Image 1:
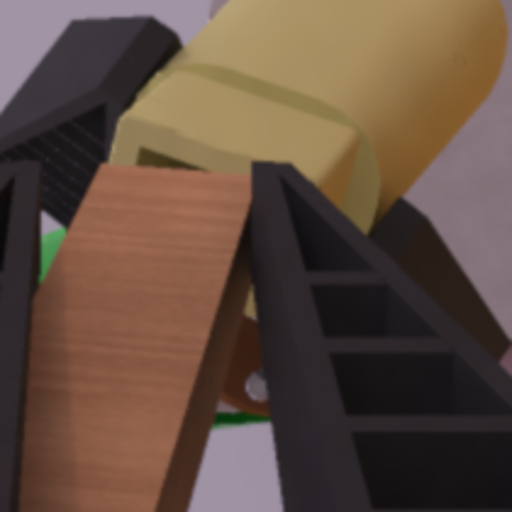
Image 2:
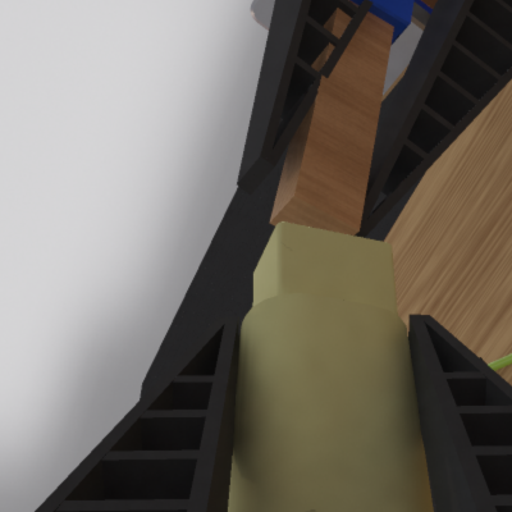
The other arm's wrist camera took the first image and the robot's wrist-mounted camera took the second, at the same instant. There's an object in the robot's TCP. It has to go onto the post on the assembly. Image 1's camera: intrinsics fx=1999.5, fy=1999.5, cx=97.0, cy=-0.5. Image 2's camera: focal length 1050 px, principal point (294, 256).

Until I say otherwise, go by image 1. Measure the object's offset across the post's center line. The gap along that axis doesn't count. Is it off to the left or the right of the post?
right
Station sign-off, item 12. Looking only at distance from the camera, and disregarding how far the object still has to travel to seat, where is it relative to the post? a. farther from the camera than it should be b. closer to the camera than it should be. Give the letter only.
a
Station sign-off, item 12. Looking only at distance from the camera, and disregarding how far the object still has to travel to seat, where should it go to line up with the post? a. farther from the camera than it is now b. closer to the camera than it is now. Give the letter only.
b
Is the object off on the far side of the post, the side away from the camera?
Yes
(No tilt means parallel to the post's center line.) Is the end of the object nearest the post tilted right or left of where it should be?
left
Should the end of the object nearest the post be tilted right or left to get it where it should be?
right
